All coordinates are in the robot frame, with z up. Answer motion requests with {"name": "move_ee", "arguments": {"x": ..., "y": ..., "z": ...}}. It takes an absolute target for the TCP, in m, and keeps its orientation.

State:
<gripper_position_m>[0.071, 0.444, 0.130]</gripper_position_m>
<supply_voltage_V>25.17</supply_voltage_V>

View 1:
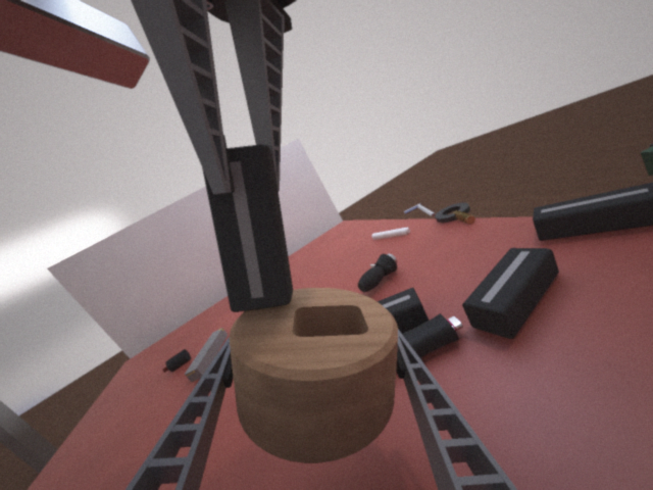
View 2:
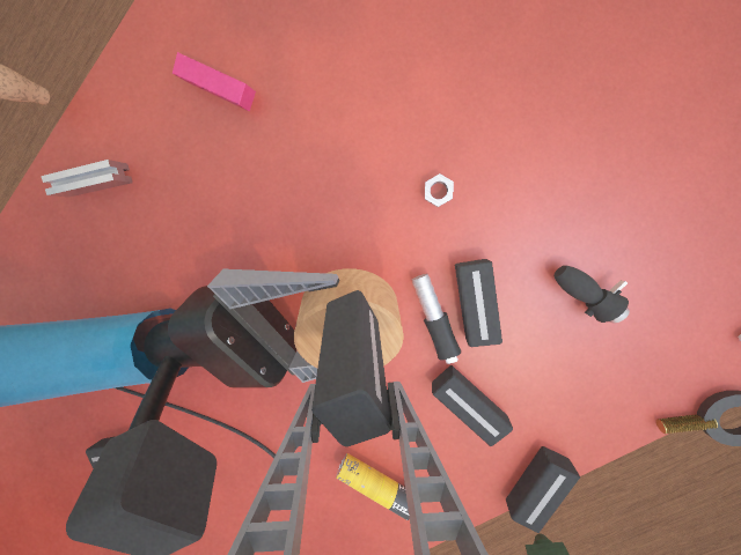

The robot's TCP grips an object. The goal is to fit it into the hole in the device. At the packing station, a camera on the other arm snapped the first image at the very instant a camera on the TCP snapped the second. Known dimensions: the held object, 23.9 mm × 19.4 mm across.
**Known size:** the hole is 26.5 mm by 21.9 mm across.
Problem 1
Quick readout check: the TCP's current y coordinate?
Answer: 0.444

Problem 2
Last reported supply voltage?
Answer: 25.17 V
